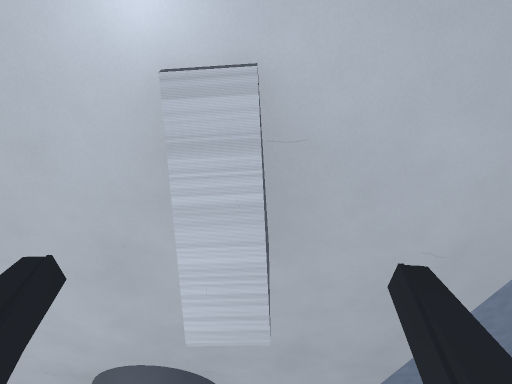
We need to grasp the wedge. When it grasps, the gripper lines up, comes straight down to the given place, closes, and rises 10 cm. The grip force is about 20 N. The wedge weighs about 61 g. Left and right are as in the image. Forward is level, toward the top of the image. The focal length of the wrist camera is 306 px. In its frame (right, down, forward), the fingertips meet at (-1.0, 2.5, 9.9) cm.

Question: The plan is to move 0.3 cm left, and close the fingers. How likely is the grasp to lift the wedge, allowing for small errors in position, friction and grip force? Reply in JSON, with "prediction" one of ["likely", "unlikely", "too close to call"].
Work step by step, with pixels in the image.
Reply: Open fingertips: (50, 265) and (382, 273)
Their height above the table: 3.8 cm
Way in: clear.
Between the pads: nothing. They close 0.3 cm short of it.
Answer: {"prediction": "unlikely"}
